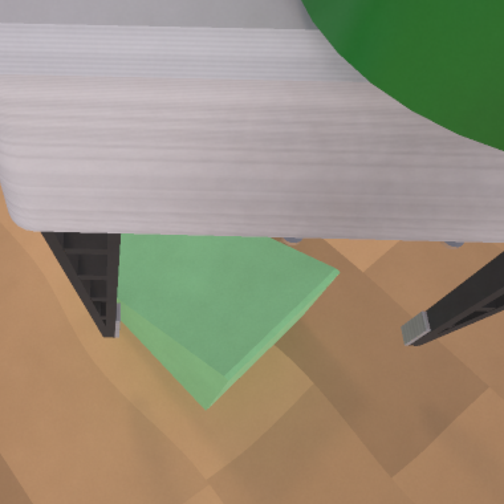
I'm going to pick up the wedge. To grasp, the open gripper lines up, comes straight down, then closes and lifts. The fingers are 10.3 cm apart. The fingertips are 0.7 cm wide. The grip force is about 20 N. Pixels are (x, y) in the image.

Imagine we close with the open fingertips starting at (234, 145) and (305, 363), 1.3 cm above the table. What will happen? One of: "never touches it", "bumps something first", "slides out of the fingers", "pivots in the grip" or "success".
slides out of the fingers
